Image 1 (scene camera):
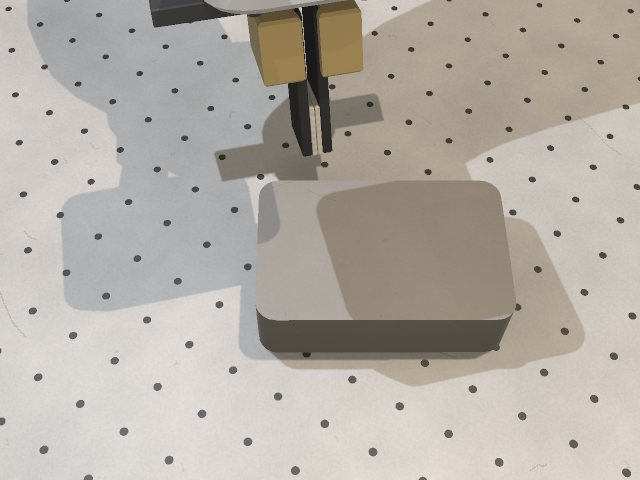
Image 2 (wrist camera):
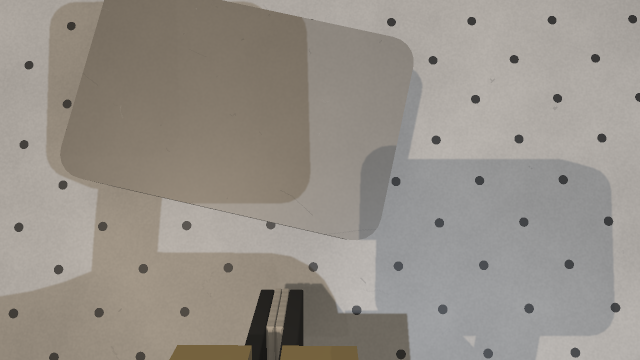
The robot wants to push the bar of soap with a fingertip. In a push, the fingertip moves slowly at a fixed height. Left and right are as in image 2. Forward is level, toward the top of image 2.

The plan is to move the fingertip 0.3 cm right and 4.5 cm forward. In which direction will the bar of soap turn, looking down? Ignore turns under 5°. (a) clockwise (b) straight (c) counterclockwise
c

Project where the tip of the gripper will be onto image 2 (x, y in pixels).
[295, 150]

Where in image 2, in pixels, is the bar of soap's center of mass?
[246, 118]

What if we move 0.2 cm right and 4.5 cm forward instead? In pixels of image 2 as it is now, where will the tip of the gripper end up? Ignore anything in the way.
[293, 152]
